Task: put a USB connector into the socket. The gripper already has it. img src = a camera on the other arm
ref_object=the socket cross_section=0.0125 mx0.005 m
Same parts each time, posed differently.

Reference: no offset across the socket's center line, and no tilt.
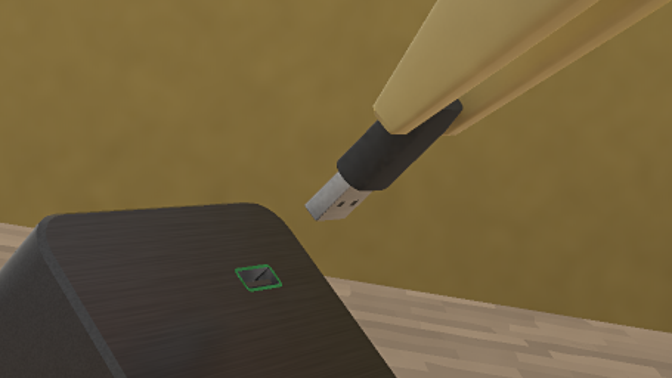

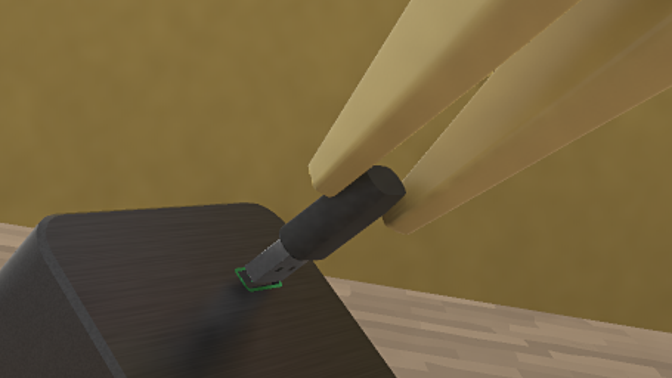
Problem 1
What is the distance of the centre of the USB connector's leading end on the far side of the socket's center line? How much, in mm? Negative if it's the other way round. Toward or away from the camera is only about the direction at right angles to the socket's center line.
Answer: -1.7
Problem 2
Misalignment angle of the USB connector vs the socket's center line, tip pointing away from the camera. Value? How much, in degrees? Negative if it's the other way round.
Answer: -1

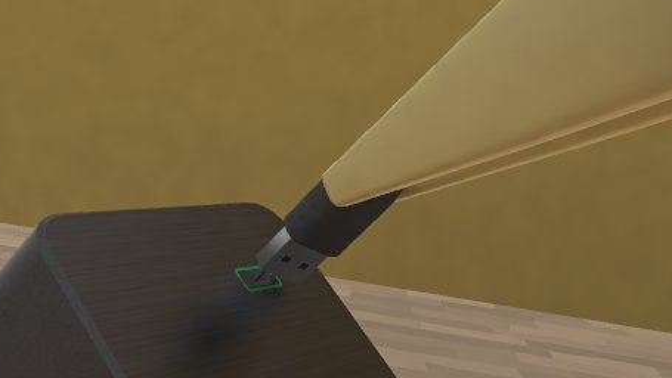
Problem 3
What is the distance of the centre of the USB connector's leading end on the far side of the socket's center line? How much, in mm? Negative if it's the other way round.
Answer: 3.5
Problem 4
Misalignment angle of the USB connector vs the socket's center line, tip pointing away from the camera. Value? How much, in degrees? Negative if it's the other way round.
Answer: 0
